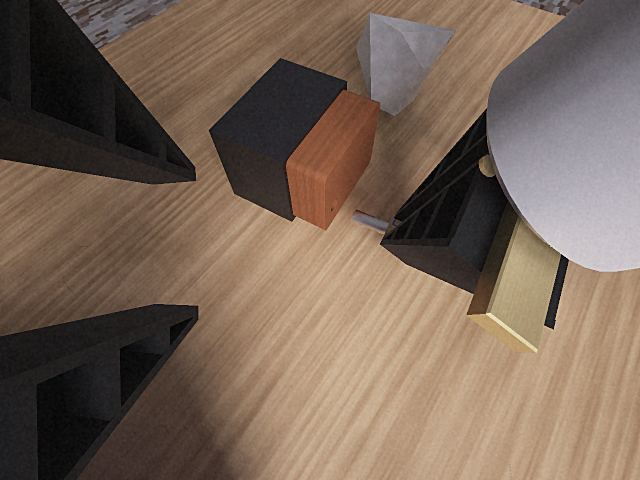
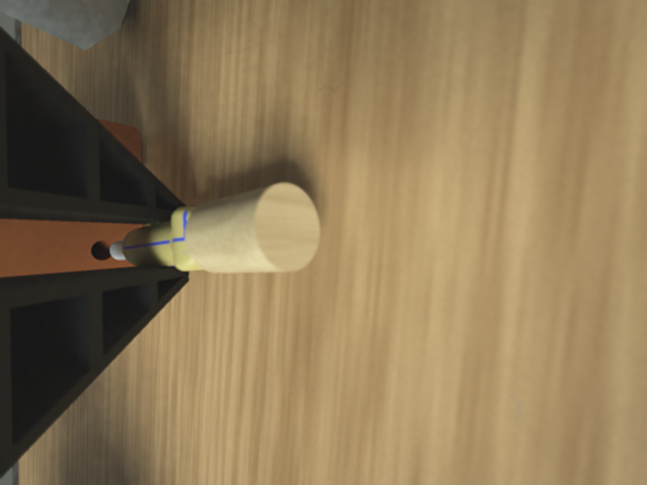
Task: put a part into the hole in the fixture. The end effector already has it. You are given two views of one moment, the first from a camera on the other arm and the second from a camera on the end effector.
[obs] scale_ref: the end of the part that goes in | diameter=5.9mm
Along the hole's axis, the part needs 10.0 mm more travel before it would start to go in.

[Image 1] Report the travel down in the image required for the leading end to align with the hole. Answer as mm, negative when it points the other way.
-1
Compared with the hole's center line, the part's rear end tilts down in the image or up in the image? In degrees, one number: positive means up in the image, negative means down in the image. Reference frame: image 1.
2.6
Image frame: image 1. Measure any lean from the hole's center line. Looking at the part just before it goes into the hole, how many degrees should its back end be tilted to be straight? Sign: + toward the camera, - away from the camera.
+1.7°
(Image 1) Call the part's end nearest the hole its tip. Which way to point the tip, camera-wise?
Away from the camera.
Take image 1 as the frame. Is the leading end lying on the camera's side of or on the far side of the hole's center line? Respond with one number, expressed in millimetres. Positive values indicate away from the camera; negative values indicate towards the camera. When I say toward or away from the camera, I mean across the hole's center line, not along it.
1
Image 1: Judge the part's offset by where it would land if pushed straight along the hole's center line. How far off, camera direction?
1 mm too far from the camera.
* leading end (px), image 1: [353, 215]
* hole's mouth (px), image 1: [334, 204]
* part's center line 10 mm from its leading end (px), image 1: [374, 223]
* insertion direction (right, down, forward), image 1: [-0.87, -0.43, 0.24]
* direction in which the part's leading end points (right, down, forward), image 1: [-0.90, -0.39, 0.22]
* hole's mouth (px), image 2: [102, 250]
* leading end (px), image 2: [120, 250]
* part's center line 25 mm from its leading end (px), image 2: [157, 245]
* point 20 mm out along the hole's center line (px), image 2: [127, 250]
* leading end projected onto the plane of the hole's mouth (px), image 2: [108, 250]
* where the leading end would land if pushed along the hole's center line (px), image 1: [334, 206]
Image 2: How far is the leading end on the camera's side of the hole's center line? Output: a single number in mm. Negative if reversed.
-2
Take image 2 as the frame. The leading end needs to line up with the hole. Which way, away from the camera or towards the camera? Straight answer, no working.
towards
